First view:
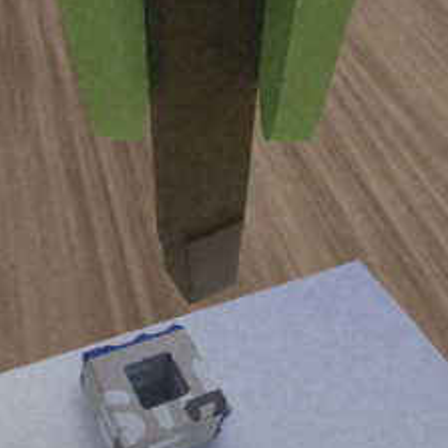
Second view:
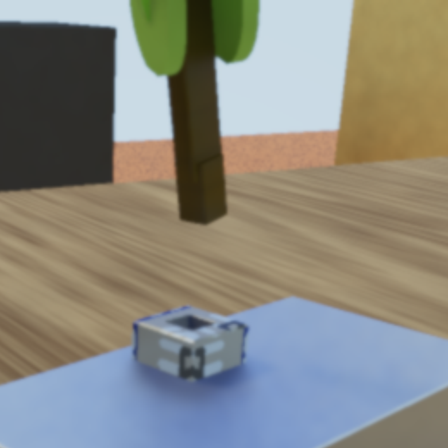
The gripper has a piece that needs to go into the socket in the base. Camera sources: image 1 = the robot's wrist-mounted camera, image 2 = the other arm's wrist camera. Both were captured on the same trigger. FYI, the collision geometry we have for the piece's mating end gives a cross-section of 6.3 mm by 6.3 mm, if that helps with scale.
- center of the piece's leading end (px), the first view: (200, 275)
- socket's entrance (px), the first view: (157, 379)
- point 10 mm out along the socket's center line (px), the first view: (168, 334)
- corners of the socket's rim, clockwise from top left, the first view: (122, 366), (168, 350), (191, 392), (144, 410)
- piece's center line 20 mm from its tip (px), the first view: (202, 139)
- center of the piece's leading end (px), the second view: (203, 217)
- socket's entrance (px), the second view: (190, 322)
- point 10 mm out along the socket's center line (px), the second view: (194, 267)
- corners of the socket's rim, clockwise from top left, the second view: (164, 321), (189, 313), (217, 322), (192, 330)
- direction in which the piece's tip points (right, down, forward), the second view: [0.11, 0.86, 0.51]
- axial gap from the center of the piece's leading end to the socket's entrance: 18 mm
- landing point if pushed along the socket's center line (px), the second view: (197, 317)
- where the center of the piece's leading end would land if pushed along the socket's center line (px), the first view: (174, 364)

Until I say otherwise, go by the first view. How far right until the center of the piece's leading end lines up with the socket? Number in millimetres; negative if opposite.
-2

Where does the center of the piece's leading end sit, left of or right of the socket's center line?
right

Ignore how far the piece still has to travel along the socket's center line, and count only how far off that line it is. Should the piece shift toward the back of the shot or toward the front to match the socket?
Toward the front

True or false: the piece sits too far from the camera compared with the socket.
True

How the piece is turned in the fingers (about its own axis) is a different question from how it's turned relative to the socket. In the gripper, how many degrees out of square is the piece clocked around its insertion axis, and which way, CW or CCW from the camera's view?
31° CCW

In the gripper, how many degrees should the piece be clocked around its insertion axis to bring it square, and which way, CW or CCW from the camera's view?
31° CW

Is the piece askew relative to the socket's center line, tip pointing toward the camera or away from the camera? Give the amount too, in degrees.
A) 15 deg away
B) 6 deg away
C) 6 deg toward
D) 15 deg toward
B

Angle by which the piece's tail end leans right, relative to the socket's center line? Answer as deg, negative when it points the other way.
-9

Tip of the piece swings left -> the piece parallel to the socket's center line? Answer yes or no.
yes
